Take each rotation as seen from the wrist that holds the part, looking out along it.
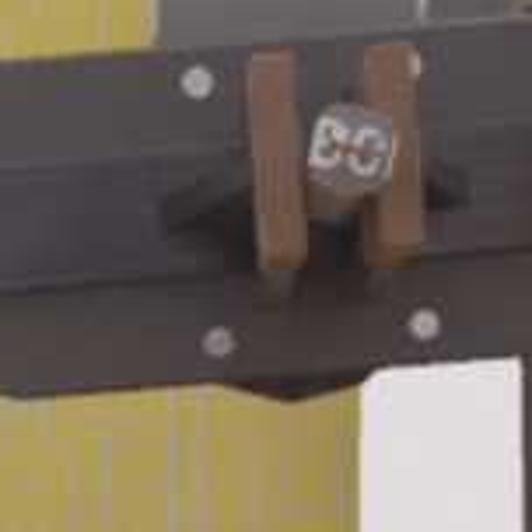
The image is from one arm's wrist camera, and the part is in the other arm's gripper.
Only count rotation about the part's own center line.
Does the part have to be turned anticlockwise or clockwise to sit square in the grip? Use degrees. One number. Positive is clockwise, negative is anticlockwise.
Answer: 17
